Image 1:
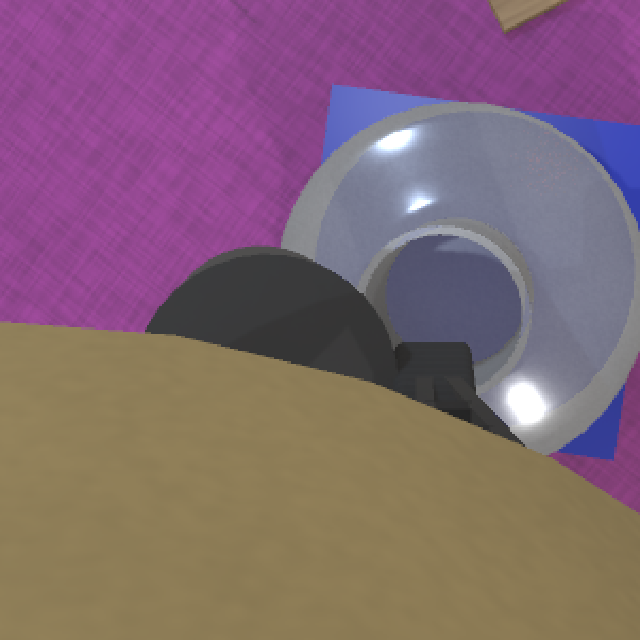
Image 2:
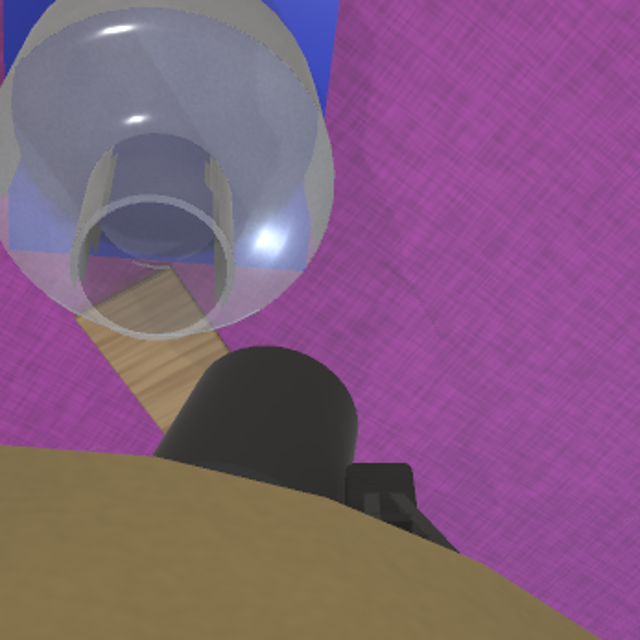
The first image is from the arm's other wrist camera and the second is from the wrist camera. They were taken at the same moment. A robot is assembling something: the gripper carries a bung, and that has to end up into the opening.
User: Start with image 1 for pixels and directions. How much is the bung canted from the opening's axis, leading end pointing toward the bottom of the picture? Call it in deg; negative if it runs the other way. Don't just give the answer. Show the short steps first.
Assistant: Leading end at (259, 341)
10 mm back along its center line: (261, 354)
If it were straight, that would be at (240, 353)
The difference has a component of 1.3 px toward the bottom of the picture
At about 8.2 px/mm, that's 1.3 / 8.2 = 0.2 mm
Its back end leans asin(0.2 / 10) = 1° that way, so its leading end points toward the top of the picture
Answer: -1
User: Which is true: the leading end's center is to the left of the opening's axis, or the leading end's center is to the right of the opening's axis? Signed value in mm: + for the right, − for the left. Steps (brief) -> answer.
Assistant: Leading end at (259, 341), opening at (441, 314)
Gap along the axis ≈ 46.9 mm
Pushed straight in, it lands at (325, 301)
Its miss has a component of 116.4 px to the left
Scale that way ≈ 5.98 px/mm
Offset = 116.4 / 5.98 = 19.5 mm
Answer: -19.5
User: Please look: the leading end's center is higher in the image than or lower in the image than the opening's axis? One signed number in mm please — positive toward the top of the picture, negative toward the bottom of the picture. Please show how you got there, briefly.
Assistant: Leading end at (259, 341), opening at (441, 314)
Gap along the axis ≈ 46.9 mm
Pushed straight in, it lands at (325, 301)
Its miss has a component of 11.9 px toward the top of the picture
Scale that way ≈ 6.01 px/mm
Offset = 11.9 / 6.01 = 2.0 mm
Answer: 2.0
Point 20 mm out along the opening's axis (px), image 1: (429, 330)
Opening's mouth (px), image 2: (153, 270)
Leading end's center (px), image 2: (274, 418)
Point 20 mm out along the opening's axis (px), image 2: (148, 324)
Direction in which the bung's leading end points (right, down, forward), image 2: [0.14, -0.51, 0.85]
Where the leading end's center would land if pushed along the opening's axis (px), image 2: (261, 274)
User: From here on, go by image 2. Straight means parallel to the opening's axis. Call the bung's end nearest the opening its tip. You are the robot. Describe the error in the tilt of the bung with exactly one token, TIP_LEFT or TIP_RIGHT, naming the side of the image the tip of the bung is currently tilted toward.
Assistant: TIP_RIGHT
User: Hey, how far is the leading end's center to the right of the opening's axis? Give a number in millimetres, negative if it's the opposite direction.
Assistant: 19.6
